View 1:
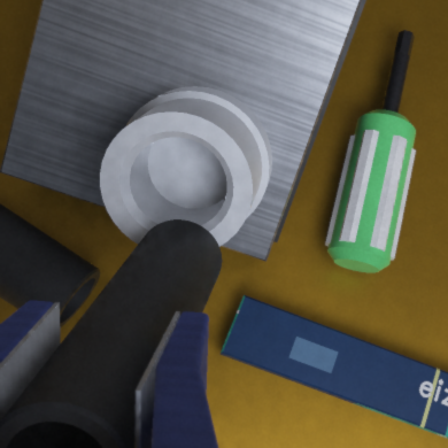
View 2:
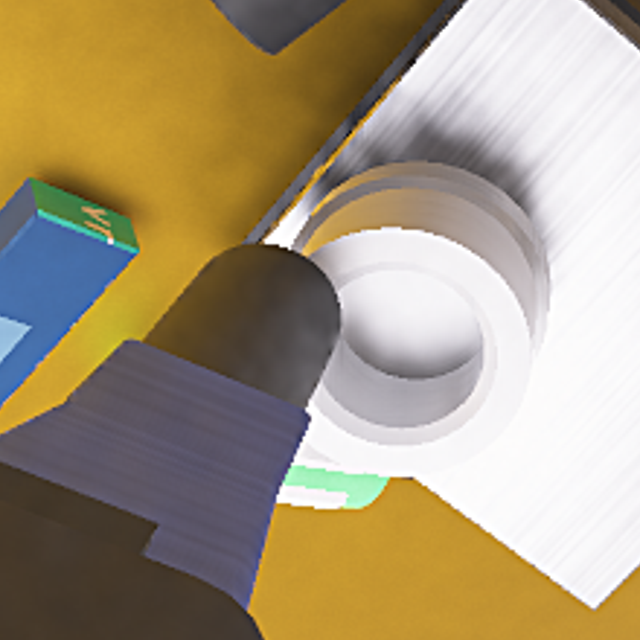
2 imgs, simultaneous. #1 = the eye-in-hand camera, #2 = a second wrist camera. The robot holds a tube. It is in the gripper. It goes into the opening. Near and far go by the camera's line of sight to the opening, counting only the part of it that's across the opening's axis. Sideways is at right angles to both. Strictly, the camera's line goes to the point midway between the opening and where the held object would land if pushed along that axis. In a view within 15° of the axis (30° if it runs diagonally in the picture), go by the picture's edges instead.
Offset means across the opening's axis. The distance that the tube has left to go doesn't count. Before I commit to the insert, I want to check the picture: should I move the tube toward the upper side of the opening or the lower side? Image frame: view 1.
Move it toward the upper side in the picture.
